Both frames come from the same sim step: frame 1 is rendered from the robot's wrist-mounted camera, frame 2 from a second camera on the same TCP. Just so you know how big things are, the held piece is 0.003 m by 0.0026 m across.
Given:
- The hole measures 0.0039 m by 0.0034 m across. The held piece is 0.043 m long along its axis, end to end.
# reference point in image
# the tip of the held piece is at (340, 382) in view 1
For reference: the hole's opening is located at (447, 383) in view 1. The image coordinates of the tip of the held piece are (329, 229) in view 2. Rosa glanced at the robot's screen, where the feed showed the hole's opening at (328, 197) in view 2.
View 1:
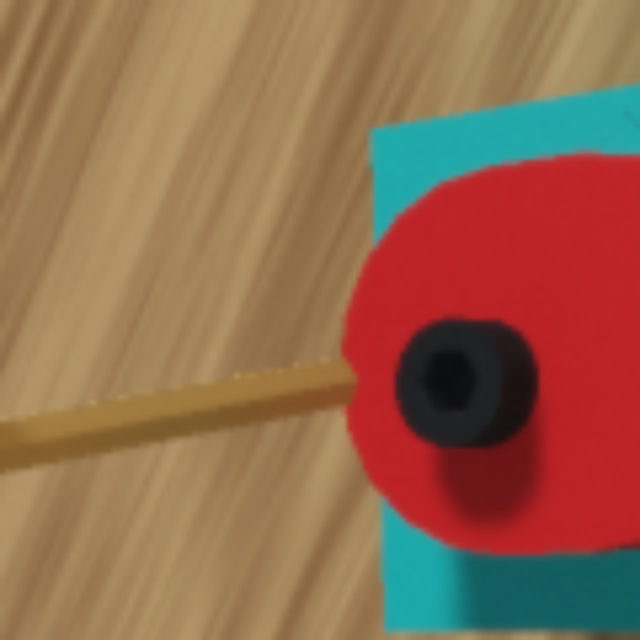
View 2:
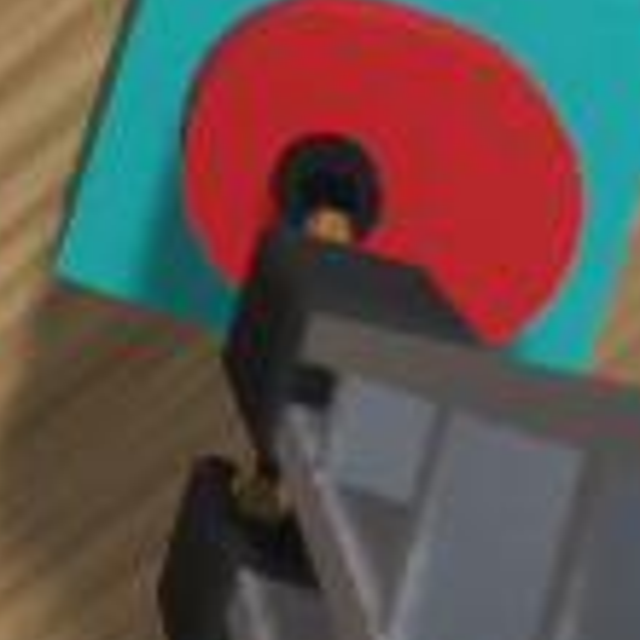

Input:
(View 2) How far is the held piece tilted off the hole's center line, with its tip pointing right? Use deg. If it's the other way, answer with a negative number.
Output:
+8
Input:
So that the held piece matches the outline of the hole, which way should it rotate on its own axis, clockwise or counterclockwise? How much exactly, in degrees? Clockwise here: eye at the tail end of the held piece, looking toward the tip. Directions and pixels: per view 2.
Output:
Hard to tell from this view: somewhere between 13° clockwise and 15° counterclockwise. A closer look or another angle would help.
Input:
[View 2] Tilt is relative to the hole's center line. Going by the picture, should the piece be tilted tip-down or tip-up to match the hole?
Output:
tip-down
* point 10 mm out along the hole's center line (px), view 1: (343, 381)
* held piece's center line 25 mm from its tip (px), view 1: (4, 446)
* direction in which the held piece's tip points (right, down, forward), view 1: [0.80, -0.20, 0.57]
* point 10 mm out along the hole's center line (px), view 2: (337, 233)
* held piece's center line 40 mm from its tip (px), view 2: (266, 476)
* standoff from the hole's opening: 9.6 mm
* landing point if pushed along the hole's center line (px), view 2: (321, 195)
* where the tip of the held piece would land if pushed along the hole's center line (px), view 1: (440, 383)
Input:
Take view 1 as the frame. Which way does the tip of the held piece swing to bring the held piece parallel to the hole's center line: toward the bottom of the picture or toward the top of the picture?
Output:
down
